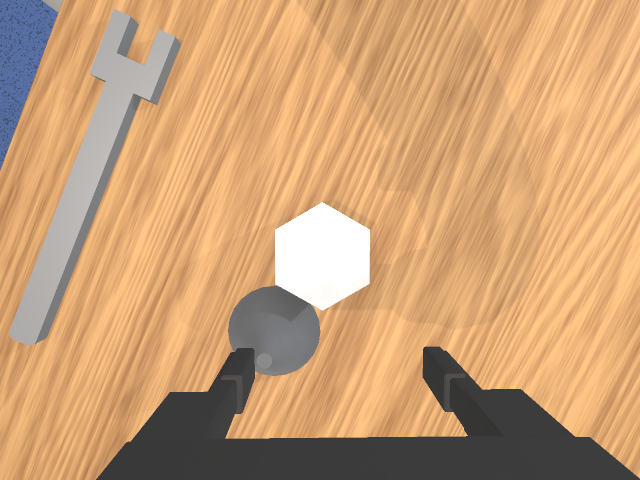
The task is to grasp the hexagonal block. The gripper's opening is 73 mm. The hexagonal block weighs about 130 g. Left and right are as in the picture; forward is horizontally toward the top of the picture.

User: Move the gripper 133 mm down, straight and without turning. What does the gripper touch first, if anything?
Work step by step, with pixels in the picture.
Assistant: Path of the gripper's tip: [338, 363] to [328, 294]
Height above the table: 135 mm to 2 mm
After 109 mm, a finger hits the cone at [270, 312].
Answer: The cone
